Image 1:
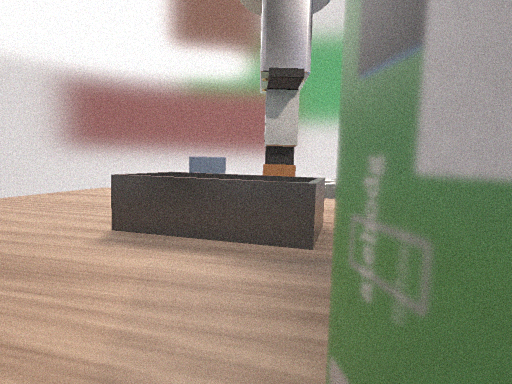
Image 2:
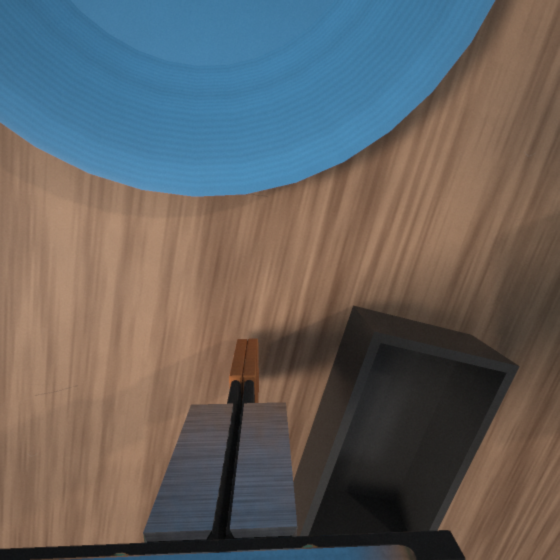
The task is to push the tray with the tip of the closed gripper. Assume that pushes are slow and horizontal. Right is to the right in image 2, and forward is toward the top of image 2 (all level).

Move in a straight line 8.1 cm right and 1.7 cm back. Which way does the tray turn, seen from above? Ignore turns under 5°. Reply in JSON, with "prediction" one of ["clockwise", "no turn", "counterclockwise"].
{"prediction": "clockwise"}

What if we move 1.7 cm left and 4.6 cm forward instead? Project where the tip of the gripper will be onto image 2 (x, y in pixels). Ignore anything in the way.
[206, 268]

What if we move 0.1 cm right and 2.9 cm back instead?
[252, 414]
